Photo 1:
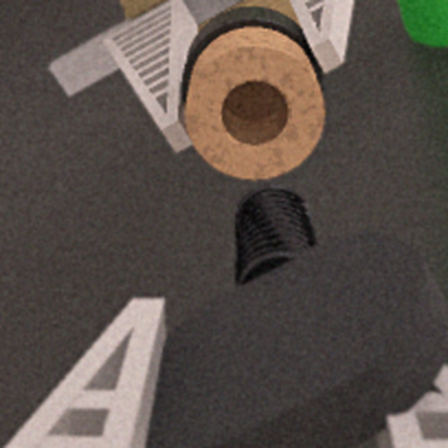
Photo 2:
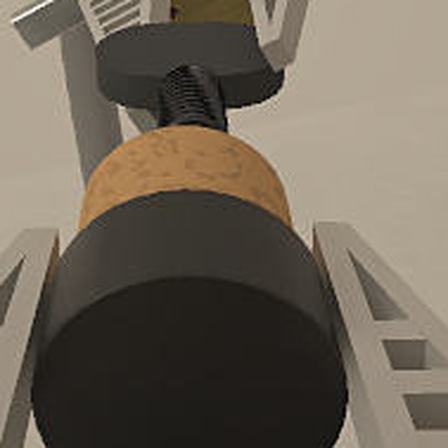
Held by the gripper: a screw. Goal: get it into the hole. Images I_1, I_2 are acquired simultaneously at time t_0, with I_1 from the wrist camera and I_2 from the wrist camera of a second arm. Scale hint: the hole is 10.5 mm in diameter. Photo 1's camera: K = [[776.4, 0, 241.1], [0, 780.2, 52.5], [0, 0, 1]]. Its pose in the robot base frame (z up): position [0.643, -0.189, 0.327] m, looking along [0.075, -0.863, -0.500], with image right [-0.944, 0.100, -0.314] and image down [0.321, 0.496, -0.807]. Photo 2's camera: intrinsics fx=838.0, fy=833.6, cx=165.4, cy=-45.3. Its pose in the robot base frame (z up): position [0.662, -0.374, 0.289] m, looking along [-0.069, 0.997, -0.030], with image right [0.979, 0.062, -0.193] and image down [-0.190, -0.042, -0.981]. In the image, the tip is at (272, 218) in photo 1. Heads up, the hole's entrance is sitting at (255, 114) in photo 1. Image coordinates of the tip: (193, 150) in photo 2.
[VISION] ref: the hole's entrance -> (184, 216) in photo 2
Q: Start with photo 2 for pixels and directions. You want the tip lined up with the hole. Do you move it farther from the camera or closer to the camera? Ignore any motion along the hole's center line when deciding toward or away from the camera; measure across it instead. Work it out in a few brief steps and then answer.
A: Photo 2: tip at (193, 150), hole at (184, 216)
Photo 1: tip at (272, 218), hole at (255, 114)
Let g be the gap along the axis, d the offset away from photo 2's camera, and s the offset to the right in photo 2
s ≈ 1.3 mm
In photo 2 it looks 8.5 mm out along the axis: 0.58 g - 0.81 d + 0.01 s = 8.5
In photo 1 it looks 13.3 mm out along the axis: 0.33 g + 0.86 d + 0.39 s = 13.3
Solving: g = 23.1 mm, d = 6.0 mm
Final answer: Closer
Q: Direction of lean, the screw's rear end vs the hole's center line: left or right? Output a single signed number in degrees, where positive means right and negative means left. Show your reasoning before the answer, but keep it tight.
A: Tip at (193, 150)
30 mm back along its center line: (189, 57)
If it were straight, that would be at (189, 54)
The difference has a component of 0.2 px right
At about 5.99 px/mm, that's 0.2 / 5.99 = 0.0 mm
Its rear end leans asin(0.0 / 30) = 0° that way
Final answer: 0
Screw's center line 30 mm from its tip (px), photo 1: (290, 373)
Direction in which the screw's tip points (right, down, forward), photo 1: [-0.01, -0.27, 0.96]
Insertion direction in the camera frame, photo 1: [-0.01, -0.25, 0.97]
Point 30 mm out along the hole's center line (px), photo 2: (181, 85)
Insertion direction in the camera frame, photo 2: [-0.01, 0.31, -0.95]
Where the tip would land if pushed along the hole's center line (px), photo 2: (199, 264)
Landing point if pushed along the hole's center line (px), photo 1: (265, 150)
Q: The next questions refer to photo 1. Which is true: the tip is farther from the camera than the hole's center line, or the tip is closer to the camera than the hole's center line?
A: Farther
